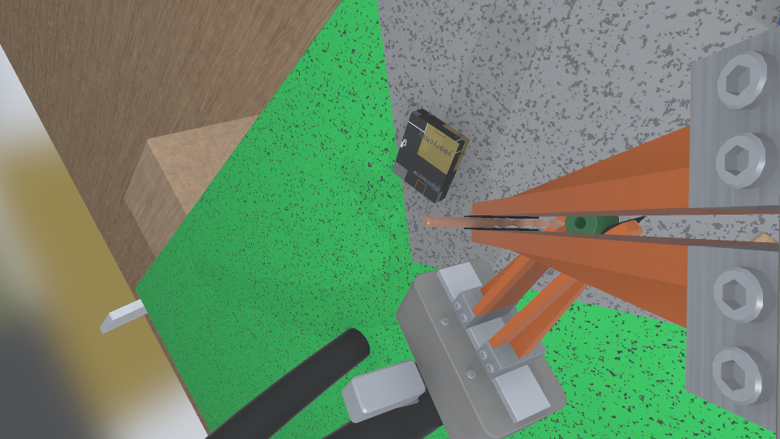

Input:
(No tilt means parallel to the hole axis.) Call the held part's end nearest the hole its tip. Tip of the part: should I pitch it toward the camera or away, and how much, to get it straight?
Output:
Away, 6°

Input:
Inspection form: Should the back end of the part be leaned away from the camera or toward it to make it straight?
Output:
The back end should be leaned 6° toward the camera.

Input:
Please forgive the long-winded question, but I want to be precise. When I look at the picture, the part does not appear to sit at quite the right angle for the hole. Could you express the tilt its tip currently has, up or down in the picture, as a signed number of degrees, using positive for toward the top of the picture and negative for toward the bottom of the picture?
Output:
-4°

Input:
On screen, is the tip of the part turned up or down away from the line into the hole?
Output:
down
